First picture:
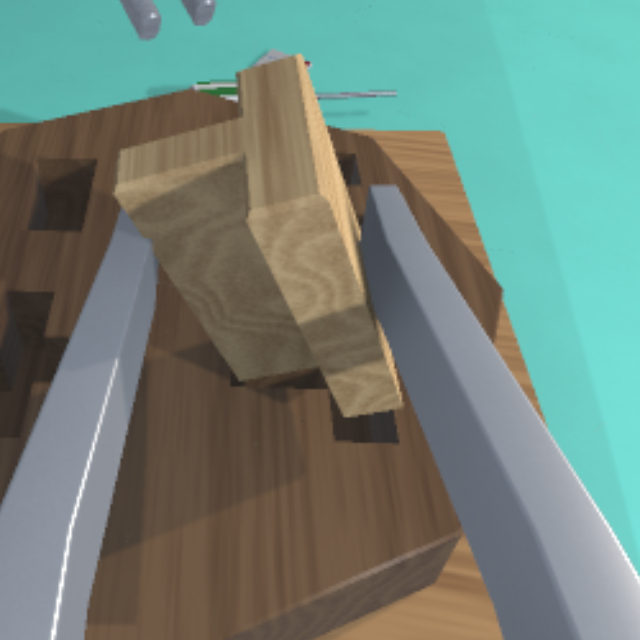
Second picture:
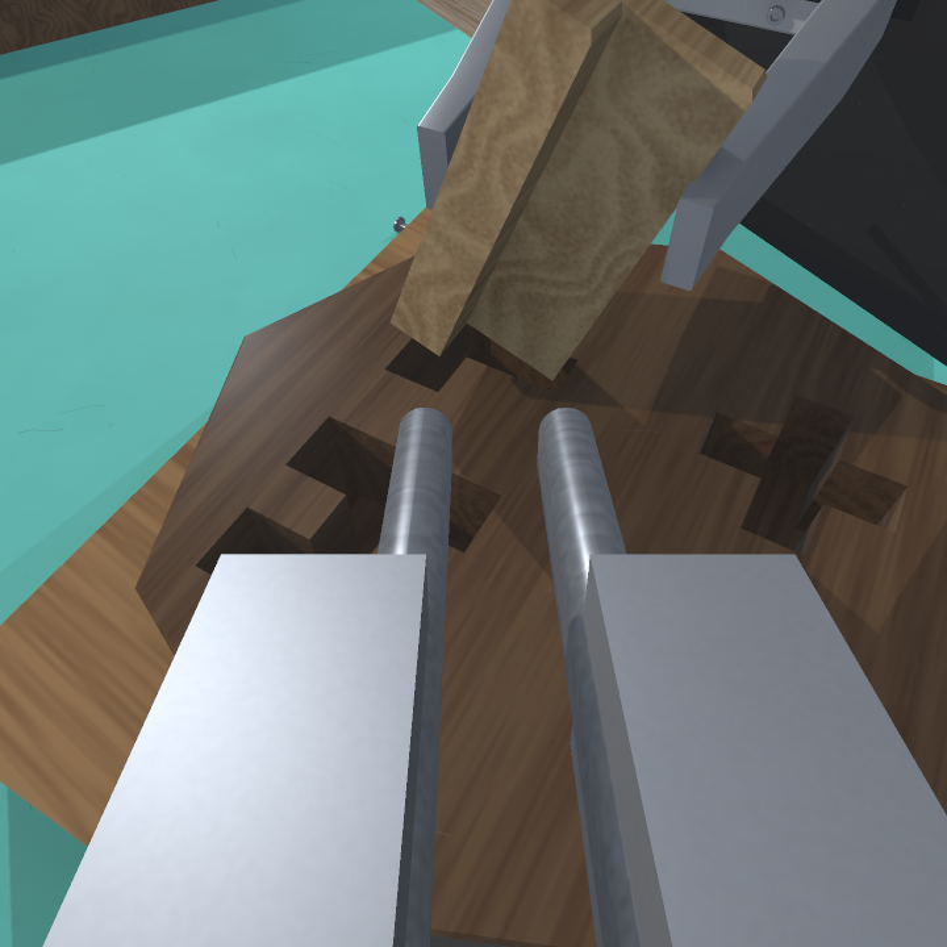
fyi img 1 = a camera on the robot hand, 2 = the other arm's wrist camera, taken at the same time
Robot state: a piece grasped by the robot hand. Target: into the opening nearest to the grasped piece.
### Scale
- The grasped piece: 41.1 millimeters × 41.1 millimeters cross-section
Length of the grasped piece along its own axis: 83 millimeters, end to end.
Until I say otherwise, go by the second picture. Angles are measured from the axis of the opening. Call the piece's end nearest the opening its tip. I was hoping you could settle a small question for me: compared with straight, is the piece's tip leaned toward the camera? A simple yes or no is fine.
No
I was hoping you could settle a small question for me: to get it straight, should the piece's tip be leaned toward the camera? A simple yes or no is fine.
Yes
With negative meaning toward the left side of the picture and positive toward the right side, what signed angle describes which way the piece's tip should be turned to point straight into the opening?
+19°
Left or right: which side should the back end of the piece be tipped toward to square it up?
Left
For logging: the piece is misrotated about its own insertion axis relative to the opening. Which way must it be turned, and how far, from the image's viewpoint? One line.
clockwise 2 degrees
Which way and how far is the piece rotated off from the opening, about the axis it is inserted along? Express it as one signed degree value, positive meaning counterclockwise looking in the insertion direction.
+2°
